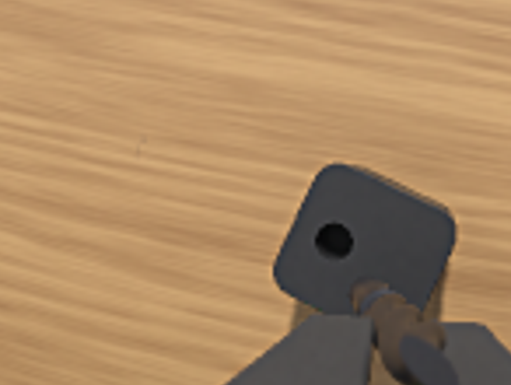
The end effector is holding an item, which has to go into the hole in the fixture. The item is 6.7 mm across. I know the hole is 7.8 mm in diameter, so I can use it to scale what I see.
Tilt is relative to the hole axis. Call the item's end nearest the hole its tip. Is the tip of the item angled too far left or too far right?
Too far left
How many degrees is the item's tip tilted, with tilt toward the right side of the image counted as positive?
-9°
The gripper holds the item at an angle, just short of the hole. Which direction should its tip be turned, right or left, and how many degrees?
Right, 9 degrees
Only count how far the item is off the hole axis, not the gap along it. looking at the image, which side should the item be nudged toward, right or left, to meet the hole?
left
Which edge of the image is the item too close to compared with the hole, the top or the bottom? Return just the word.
bottom
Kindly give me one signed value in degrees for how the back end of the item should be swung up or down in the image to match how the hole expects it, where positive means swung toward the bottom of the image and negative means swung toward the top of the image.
+4°
